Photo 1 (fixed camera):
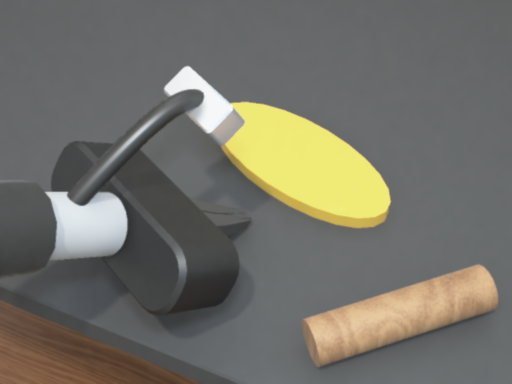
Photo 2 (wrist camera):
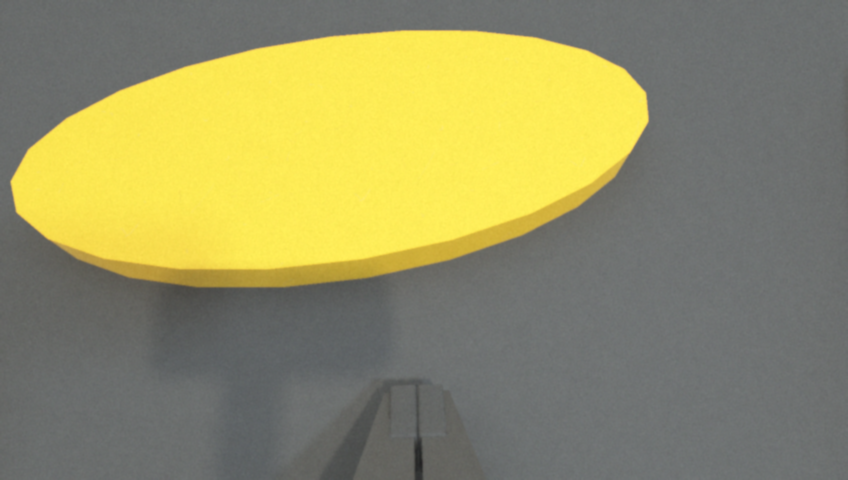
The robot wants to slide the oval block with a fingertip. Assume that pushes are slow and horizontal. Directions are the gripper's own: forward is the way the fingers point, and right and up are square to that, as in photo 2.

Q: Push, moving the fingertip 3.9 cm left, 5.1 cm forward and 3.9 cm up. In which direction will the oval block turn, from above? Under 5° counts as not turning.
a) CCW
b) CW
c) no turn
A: b
